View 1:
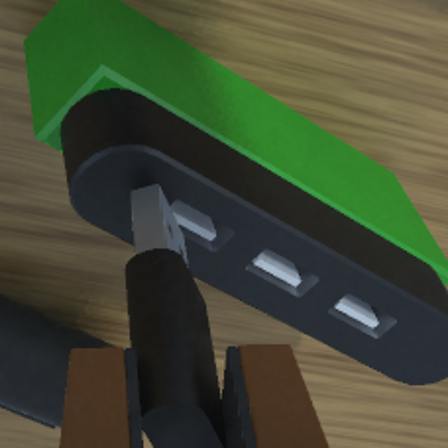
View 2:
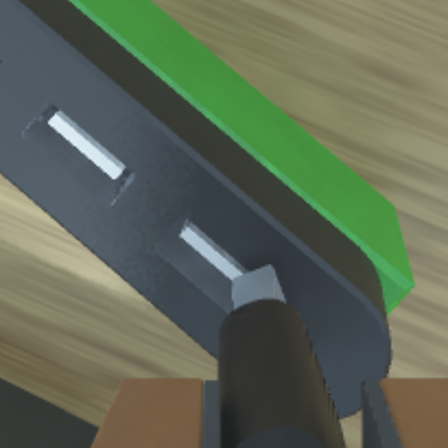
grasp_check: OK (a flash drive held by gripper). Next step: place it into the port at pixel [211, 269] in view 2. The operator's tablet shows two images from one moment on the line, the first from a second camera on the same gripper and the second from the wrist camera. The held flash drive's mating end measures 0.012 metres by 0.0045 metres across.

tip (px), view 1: (156, 213)
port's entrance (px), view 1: (196, 226)
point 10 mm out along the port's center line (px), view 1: (213, 281)
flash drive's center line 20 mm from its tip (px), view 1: (172, 341)
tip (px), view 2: (271, 323)
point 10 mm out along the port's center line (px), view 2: (200, 315)
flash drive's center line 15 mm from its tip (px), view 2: (281, 399)
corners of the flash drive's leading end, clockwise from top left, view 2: (231, 277), (271, 263), (311, 369), (271, 384)
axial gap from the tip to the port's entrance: 1.3 mm
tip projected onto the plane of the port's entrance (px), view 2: (271, 317)
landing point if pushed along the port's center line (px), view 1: (155, 206)
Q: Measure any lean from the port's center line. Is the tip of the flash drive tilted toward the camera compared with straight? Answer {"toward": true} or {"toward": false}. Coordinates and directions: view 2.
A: {"toward": false}
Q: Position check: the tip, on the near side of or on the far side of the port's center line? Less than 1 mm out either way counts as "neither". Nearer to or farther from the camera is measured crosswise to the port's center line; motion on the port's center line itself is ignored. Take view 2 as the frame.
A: far side
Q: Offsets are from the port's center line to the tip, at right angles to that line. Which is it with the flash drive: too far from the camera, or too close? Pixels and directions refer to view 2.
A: Too far from the camera, 3.8 mm.
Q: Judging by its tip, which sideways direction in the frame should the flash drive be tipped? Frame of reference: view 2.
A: Right
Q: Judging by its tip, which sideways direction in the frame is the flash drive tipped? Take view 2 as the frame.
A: Left
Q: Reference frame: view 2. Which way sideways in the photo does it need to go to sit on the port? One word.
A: left
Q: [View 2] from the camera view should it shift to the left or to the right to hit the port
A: to the left
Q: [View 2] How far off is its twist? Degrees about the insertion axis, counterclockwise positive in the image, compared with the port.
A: -30
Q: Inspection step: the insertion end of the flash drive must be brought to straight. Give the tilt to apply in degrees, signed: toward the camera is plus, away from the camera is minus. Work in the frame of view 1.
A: -2°
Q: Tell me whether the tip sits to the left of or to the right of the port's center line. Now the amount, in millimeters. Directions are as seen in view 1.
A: 5.1 mm left
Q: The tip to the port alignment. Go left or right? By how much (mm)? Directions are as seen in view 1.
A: 5.1 mm right
